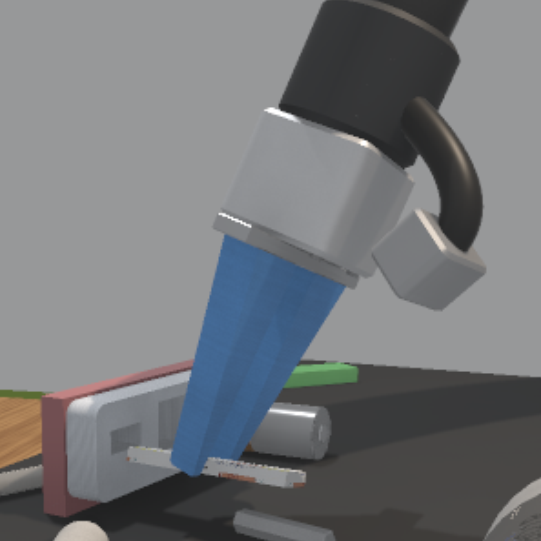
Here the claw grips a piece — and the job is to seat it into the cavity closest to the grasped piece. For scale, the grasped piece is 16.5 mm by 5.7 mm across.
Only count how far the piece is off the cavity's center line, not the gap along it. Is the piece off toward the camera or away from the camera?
away from the camera

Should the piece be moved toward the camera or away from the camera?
toward the camera

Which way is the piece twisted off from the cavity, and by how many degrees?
Clockwise, 14°

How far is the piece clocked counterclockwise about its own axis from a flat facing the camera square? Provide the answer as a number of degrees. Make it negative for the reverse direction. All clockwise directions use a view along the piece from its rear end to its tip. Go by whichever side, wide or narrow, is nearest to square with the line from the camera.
+4
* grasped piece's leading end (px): (139, 454)
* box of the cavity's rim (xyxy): [110, 421, 141, 455]
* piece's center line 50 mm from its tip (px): (246, 471)
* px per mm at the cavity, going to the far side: 1.4
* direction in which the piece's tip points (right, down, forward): [-0.86, -0.08, 0.51]
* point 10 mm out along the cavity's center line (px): (146, 441)
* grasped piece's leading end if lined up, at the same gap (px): (137, 440)
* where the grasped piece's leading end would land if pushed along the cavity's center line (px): (127, 452)
